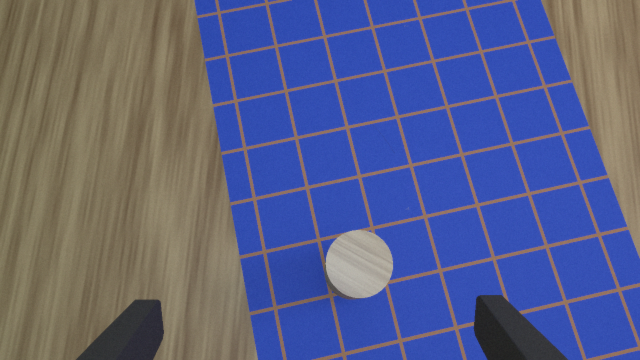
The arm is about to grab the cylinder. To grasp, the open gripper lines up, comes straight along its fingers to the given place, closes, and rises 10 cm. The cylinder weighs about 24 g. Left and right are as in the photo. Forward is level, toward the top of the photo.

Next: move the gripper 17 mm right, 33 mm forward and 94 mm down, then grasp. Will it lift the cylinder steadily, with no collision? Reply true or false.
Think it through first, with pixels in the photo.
Open fingertips: (273, 235) and (440, 233)
Their height above the table: 64 mm
Way in: clear.
Between the pads: nothing. They close 7 mm short of it.
Answer: false

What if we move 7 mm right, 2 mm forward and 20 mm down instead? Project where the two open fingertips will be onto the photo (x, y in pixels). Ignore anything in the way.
(210, 309) and (476, 305)

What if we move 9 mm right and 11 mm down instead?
(211, 316) and (498, 312)

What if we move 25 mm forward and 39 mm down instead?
(205, 235) and (431, 232)

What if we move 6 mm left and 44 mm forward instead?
(153, 140) and (438, 137)

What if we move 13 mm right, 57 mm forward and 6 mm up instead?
(223, 82) and (514, 79)

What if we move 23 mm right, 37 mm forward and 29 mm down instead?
(274, 193) and (509, 190)

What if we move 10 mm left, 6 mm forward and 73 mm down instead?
(196, 297) and (388, 294)

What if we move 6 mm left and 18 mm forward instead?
(142, 242) and (443, 238)
